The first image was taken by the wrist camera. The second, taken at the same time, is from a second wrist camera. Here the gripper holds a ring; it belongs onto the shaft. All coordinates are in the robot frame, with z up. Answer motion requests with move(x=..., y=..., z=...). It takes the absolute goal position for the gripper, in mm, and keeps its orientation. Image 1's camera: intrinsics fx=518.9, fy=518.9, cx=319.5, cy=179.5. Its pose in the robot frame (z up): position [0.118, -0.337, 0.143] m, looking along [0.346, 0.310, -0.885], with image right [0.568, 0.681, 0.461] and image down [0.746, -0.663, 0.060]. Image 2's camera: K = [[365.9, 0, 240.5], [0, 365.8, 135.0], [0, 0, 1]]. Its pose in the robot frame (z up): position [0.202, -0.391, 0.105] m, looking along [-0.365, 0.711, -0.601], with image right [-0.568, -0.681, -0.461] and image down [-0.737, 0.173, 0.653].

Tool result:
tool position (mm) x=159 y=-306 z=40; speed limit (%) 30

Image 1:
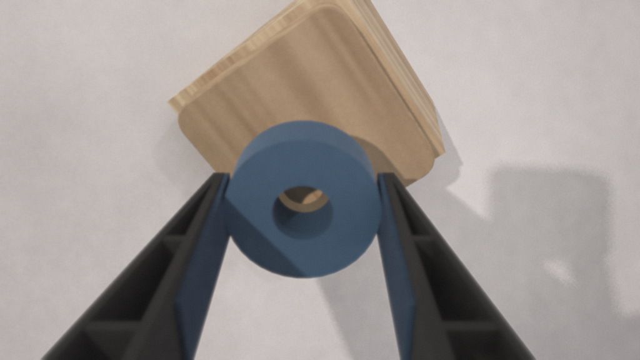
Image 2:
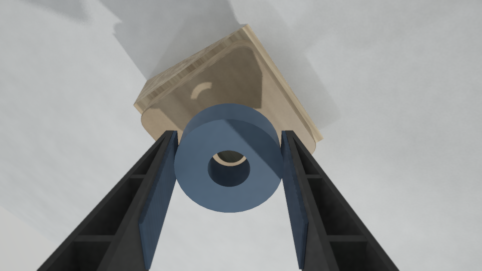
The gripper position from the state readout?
x=159 y=-306 z=40

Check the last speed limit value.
30%

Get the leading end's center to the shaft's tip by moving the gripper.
move(x=158, y=-306, z=40)
